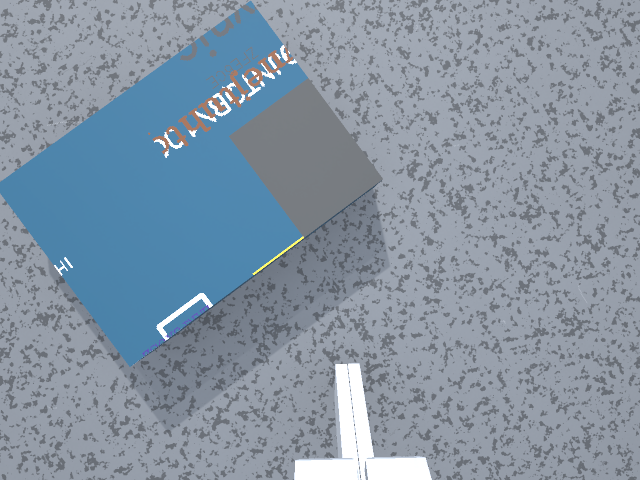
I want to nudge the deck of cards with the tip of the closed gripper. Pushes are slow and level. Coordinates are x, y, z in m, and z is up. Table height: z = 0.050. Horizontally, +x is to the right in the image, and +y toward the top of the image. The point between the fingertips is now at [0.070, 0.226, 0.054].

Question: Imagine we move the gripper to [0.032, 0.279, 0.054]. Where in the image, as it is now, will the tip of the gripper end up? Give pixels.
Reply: [226, 216]

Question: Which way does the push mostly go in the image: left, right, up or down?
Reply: up

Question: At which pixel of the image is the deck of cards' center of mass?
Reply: [200, 187]

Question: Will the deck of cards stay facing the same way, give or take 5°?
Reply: Yes
